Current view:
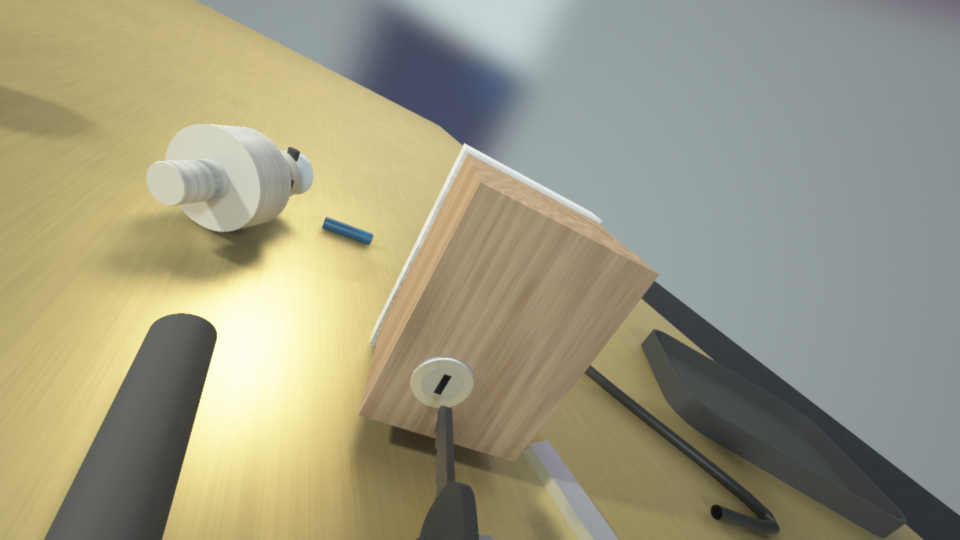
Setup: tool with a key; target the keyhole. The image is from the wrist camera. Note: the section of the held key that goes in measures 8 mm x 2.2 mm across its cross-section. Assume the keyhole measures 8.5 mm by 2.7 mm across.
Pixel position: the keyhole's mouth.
[442, 384]
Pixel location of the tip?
[442, 409]
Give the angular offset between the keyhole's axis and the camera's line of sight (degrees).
41
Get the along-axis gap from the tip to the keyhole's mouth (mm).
10.6
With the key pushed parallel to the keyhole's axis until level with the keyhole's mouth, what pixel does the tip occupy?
[442, 384]
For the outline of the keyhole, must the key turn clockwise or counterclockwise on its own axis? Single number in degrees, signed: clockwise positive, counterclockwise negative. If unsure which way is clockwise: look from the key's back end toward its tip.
0
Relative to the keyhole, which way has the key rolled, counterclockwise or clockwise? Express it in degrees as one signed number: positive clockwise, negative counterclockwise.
0
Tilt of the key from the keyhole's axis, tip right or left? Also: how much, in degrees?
0°
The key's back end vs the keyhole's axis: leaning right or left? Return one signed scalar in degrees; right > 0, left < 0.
0
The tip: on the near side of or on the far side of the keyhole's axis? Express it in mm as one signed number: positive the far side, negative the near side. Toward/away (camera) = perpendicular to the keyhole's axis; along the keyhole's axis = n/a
0.0
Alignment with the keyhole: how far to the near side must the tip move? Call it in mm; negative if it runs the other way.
0.0
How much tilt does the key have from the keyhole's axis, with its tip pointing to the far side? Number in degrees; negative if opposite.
0
